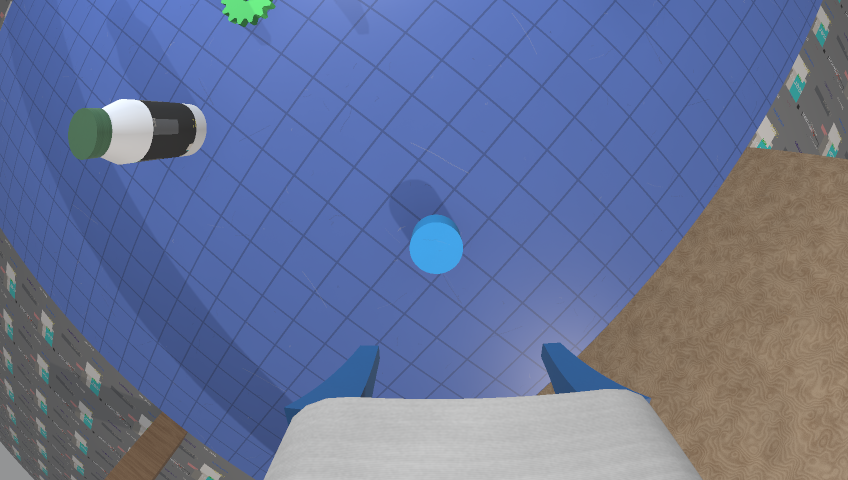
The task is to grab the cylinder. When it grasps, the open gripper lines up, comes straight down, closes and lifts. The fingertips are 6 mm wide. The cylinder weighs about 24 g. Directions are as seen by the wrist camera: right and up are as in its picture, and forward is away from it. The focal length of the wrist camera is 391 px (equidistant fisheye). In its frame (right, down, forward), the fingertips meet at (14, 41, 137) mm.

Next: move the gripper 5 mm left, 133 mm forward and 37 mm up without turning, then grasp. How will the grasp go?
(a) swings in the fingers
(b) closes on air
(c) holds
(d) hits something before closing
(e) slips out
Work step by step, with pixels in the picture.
Open fingertips: (393, 245) and (479, 244)
Their height above the table: 15 mm
Way in: clear.
The fingers overlap it by 12 mm from their tips.
Width at the pads: 35 mm
Once gripped, the pads press on it head-on.
Weight: about 24 g
Center of mass: (436, 243), 1 mm horizontally from the middle of where it's gripped
The pads can hold that.
Answer: c
